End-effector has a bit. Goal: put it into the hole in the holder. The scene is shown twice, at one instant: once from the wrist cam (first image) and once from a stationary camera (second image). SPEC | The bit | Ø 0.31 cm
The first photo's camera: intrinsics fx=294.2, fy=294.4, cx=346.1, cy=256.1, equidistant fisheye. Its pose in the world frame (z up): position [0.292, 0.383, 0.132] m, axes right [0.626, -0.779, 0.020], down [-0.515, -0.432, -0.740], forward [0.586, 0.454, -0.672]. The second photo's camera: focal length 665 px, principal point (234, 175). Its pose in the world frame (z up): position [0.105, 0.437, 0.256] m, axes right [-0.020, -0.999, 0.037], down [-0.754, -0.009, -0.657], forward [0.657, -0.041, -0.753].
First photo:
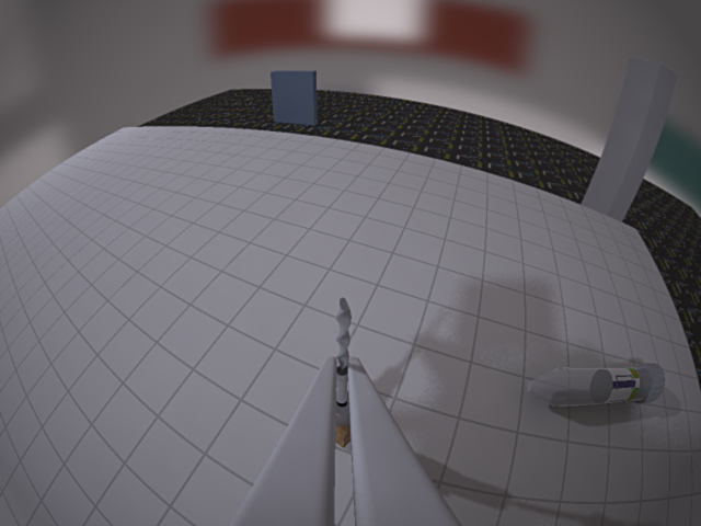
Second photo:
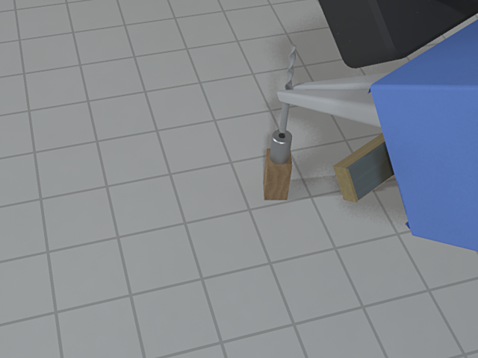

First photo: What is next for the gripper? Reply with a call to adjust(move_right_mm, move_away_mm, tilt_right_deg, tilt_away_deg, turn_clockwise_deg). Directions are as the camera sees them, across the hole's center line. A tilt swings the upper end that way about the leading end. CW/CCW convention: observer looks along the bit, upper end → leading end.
adjust(0.1, 0.0, 0, 0, 0)
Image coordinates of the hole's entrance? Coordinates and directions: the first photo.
(342, 402)
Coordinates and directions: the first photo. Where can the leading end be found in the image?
(341, 399)
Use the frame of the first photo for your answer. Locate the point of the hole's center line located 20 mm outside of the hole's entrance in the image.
(342, 377)
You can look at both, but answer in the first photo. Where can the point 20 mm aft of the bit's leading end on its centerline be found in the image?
(342, 372)
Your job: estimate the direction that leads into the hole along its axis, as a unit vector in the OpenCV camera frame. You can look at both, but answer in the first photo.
[-0.02, 0.74, 0.67]
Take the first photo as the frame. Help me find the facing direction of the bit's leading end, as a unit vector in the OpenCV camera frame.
[-0.02, 0.74, 0.67]
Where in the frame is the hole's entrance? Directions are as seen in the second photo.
(282, 135)
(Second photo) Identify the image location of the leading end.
(282, 130)
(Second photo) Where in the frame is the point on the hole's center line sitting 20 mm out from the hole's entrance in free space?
(286, 103)
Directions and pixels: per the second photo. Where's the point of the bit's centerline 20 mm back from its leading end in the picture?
(286, 98)
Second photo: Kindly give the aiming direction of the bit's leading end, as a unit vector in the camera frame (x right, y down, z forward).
[-0.04, 0.66, 0.75]
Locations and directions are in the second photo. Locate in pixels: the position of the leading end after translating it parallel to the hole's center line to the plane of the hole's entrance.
(281, 135)
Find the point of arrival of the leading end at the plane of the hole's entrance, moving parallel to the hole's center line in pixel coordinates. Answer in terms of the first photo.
(341, 402)
